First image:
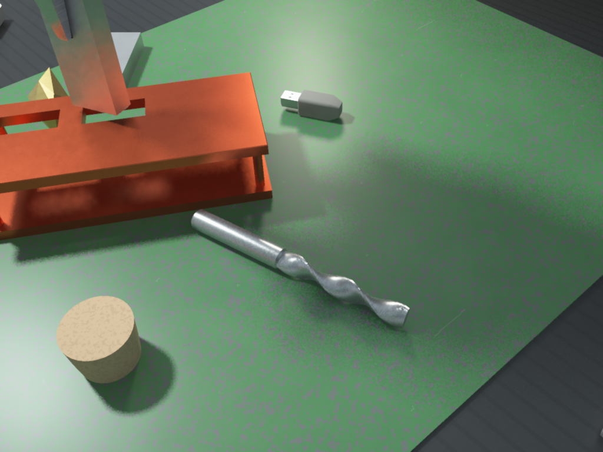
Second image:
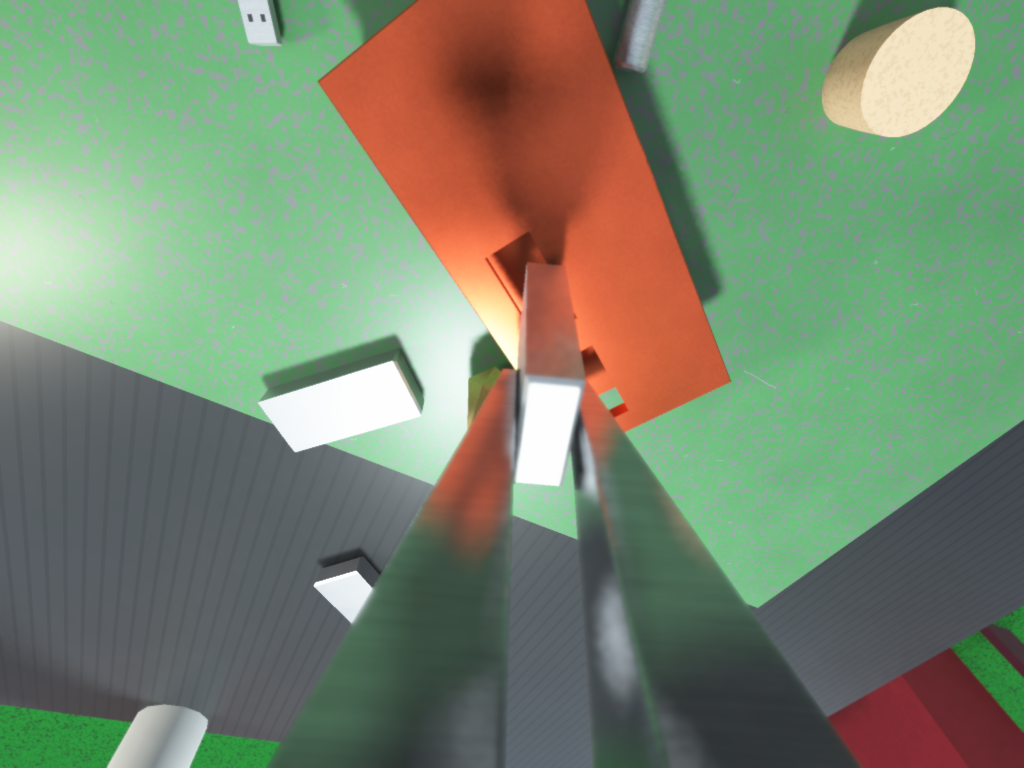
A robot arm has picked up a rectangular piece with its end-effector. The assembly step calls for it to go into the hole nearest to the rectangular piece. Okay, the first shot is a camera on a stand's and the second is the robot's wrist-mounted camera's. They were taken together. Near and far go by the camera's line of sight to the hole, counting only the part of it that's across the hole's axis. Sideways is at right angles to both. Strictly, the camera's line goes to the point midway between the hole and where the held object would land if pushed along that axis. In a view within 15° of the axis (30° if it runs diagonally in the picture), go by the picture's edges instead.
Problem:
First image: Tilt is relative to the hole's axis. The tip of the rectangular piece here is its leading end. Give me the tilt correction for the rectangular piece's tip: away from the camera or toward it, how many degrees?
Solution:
Away from the camera, 6°
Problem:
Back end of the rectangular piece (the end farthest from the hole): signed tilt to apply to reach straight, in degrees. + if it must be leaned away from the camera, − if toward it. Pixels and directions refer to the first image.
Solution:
-6°
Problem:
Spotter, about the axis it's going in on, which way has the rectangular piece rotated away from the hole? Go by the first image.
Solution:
Clockwise
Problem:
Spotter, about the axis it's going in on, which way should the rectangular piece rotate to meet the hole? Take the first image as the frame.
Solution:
Counterclockwise
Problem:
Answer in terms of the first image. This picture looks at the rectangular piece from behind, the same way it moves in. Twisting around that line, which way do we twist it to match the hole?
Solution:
Counterclockwise.
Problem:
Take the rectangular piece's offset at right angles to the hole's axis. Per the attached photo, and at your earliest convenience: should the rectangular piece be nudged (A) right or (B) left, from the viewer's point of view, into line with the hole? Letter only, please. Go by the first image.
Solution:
A
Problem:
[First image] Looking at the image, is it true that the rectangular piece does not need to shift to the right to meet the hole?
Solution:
No
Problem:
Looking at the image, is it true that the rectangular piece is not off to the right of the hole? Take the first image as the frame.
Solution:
Yes
